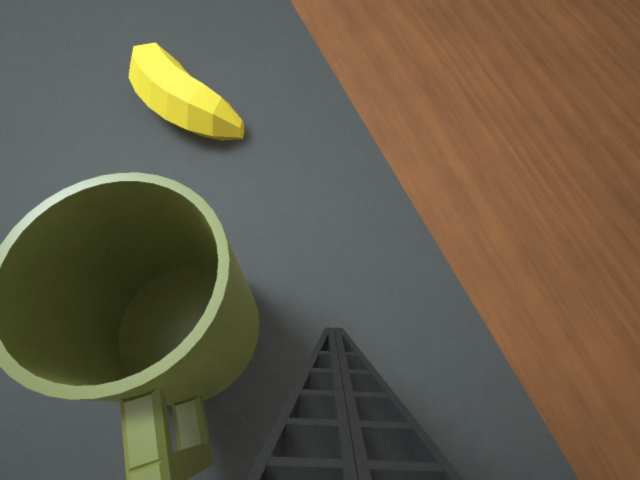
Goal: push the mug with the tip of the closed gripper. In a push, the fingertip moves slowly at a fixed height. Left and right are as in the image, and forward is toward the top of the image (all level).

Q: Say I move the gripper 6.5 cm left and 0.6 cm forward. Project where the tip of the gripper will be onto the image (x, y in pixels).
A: (171, 317)

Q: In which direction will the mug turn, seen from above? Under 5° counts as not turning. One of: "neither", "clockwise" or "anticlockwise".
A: neither

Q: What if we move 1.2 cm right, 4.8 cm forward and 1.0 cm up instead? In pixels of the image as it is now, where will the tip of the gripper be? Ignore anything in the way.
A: (361, 217)

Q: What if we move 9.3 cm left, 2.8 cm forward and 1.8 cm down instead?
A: (131, 279)

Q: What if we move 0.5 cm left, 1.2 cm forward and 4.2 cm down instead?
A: (317, 326)

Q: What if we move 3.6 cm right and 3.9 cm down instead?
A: (401, 350)

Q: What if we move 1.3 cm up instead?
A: (335, 328)

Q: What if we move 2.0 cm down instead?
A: (330, 343)

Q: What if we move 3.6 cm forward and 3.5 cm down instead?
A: (327, 278)

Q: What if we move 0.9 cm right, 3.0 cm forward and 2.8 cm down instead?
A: (346, 284)
